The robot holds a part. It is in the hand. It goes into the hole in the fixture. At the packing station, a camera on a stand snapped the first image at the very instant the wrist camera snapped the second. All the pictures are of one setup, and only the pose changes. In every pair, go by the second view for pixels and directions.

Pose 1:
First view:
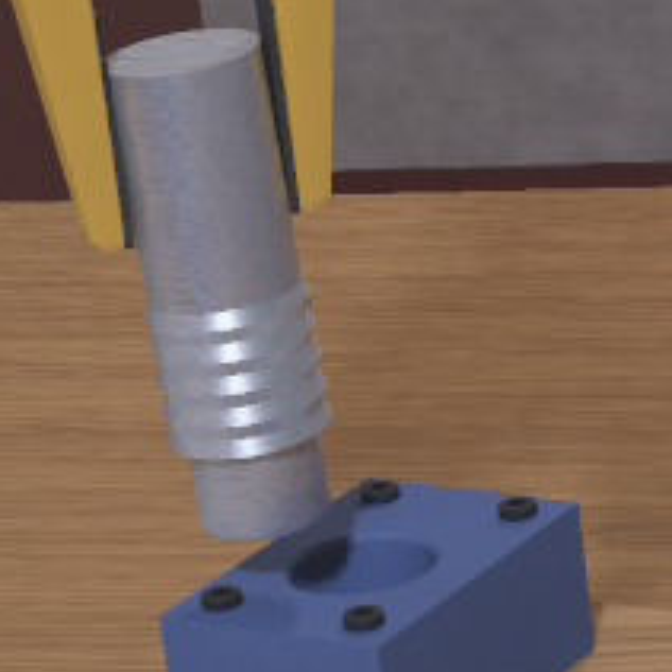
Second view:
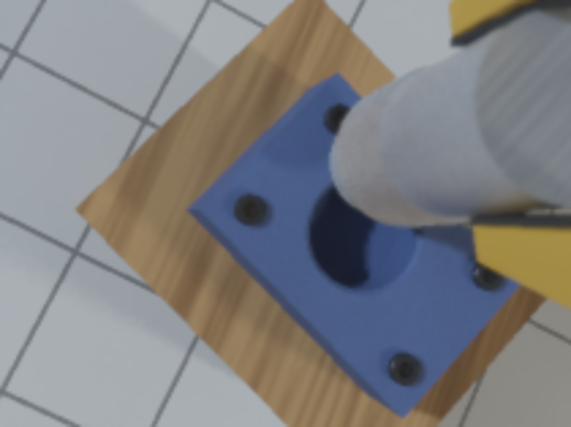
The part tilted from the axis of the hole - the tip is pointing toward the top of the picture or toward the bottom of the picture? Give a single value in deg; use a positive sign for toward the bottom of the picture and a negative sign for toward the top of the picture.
2
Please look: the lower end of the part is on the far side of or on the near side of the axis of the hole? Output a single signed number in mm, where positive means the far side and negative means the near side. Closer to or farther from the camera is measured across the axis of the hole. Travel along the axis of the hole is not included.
0
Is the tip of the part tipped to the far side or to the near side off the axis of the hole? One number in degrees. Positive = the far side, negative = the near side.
0
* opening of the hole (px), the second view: (365, 233)
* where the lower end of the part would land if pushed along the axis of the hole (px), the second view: (363, 166)

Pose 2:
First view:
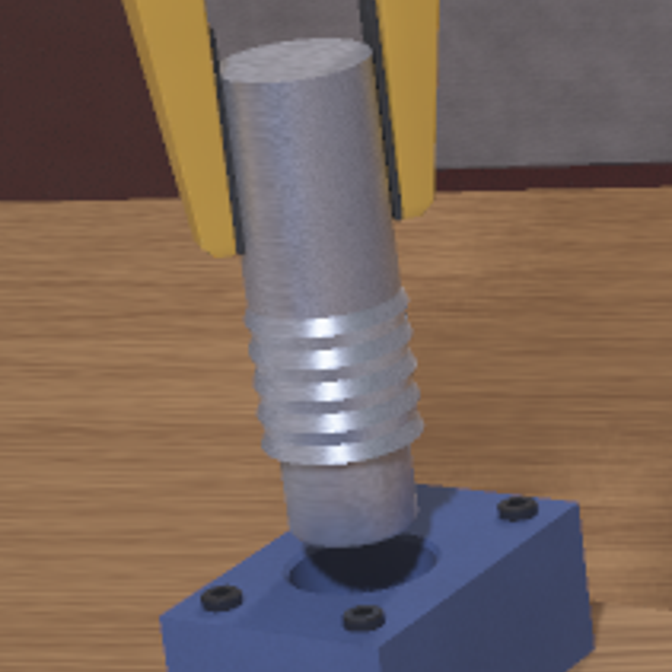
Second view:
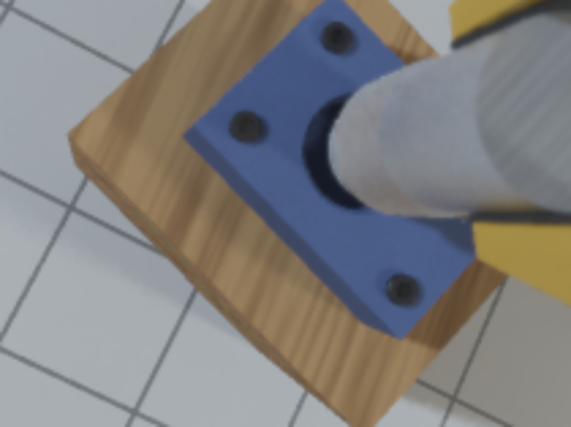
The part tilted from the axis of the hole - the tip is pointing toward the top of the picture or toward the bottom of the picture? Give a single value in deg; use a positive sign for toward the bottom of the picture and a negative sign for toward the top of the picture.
0
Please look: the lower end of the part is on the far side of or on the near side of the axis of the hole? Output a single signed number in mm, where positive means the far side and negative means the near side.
1
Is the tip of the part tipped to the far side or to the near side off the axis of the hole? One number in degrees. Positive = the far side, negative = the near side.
0
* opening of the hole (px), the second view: (362, 152)
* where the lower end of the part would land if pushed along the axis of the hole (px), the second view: (368, 152)

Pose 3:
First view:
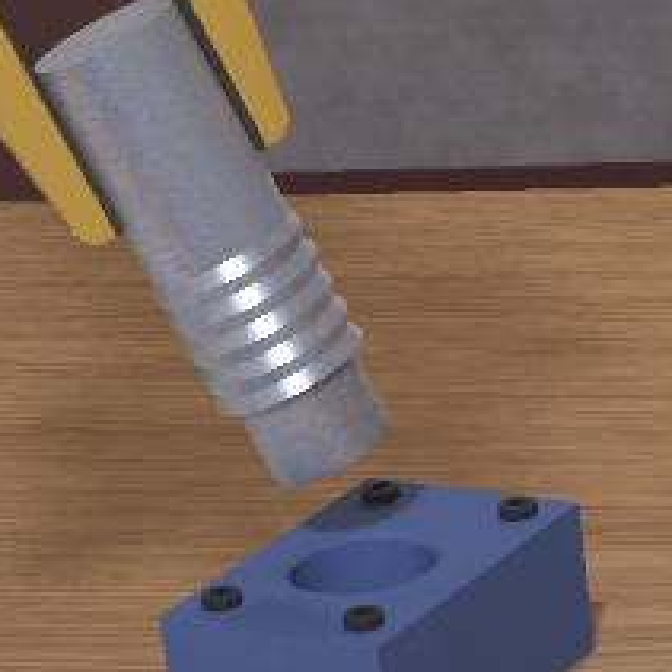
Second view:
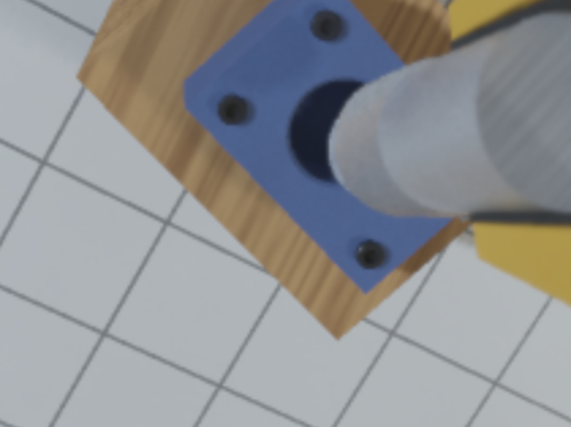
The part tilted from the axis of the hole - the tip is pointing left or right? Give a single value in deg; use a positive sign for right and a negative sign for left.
-5
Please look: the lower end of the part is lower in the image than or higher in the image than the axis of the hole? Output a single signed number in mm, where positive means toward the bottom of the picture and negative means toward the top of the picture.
-1
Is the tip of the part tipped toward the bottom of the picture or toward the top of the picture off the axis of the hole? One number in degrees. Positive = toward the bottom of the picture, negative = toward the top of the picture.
19
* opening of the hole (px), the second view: (344, 133)
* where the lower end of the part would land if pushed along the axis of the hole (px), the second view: (359, 127)

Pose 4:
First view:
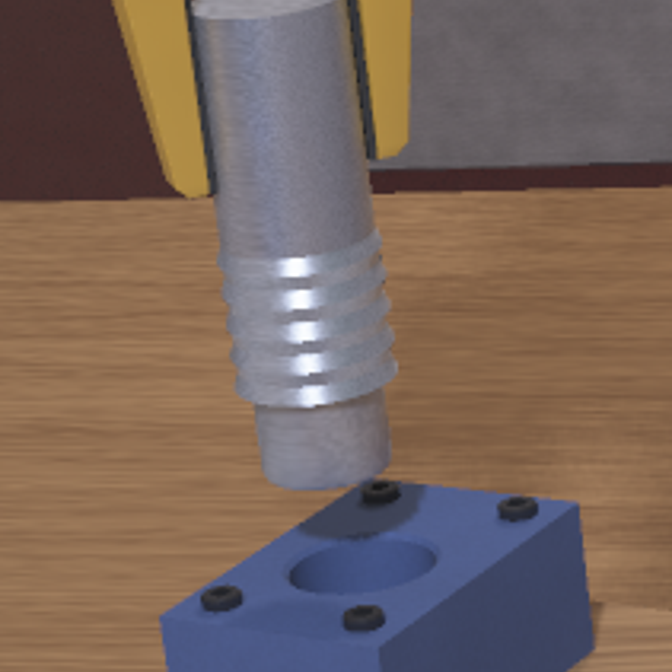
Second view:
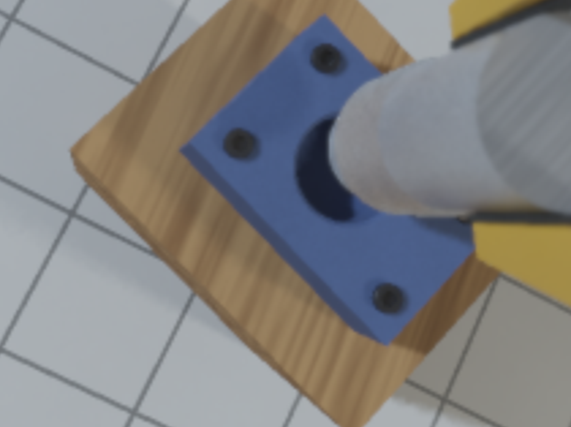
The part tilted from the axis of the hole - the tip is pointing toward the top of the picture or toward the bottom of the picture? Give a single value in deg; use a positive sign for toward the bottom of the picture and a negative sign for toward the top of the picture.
0
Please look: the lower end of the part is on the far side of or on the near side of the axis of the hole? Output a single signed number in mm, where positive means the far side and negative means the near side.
1
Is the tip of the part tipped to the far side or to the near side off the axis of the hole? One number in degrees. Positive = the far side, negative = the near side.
0
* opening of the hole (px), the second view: (350, 168)
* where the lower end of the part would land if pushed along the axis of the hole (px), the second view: (354, 153)
